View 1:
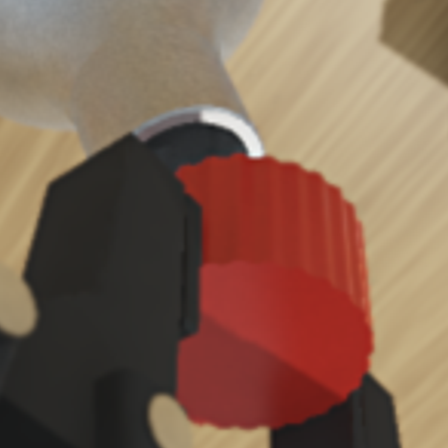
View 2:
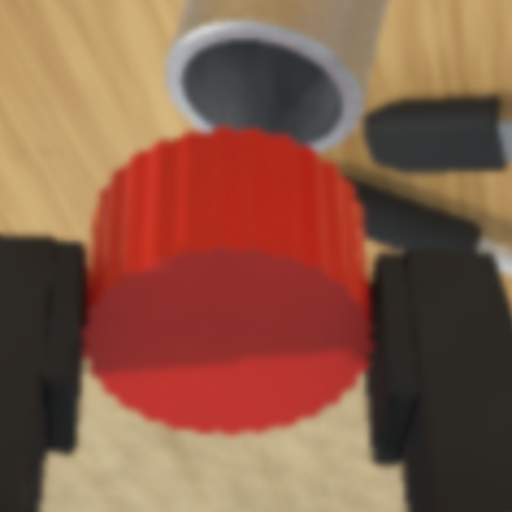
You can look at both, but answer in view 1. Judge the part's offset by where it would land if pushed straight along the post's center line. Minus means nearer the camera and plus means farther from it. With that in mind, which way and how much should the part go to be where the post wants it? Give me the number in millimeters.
+1 mm

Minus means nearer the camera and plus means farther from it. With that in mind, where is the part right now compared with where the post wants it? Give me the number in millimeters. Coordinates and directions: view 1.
-1 mm

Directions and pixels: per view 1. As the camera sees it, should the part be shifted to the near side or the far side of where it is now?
the far side

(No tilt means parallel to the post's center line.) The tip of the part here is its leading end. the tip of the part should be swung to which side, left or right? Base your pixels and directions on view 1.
left

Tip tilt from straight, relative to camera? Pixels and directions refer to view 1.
7.5° away from the camera.

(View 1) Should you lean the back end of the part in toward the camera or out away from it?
away

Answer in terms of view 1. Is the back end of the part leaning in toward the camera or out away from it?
toward

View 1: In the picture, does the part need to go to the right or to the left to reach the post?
It needs to go to the left.

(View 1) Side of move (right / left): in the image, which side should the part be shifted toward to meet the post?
Left
